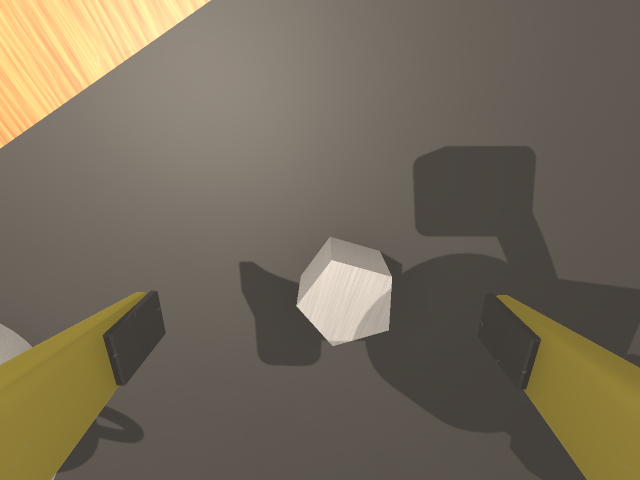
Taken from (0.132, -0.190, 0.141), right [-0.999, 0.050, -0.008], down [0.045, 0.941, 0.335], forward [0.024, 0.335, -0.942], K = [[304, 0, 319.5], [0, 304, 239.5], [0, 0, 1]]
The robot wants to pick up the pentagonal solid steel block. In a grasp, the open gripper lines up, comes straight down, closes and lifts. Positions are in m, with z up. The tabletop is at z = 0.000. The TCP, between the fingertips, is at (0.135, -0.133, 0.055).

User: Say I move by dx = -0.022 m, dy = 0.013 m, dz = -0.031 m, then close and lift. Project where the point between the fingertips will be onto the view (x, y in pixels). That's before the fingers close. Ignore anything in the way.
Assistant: (372, 296)

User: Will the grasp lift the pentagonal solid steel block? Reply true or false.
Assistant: true

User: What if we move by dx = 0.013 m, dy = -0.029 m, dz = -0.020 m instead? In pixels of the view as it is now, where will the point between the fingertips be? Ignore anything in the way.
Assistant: (281, 213)

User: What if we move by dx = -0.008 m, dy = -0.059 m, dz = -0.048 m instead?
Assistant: (332, 125)
